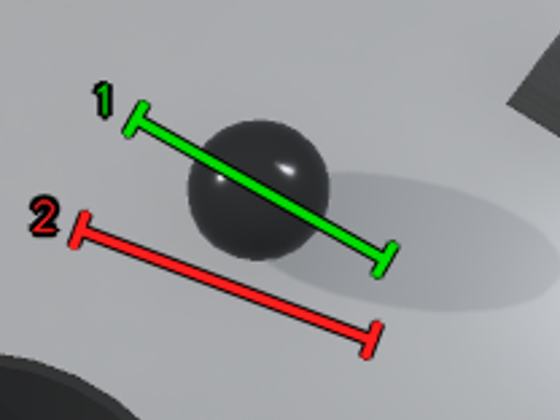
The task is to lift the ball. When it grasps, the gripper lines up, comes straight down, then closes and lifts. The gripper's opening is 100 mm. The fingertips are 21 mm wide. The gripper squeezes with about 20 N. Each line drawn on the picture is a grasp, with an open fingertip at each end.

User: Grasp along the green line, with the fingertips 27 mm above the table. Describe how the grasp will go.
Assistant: It's held firmly, and lifts cleanly.
